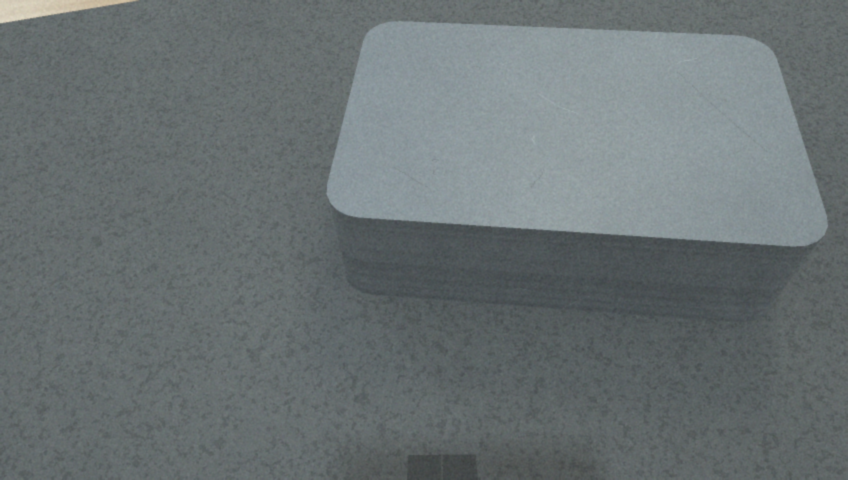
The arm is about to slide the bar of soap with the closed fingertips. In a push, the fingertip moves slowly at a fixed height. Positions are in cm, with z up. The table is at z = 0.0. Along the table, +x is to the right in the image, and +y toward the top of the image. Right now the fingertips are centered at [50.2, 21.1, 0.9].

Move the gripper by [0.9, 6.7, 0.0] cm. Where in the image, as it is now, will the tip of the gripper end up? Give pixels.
[475, 178]

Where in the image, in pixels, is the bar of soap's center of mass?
[558, 162]

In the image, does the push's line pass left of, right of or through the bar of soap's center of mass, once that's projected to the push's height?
Left of it

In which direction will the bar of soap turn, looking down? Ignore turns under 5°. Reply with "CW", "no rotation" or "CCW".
CW

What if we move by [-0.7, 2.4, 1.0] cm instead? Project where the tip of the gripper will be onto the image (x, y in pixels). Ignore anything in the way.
[400, 320]
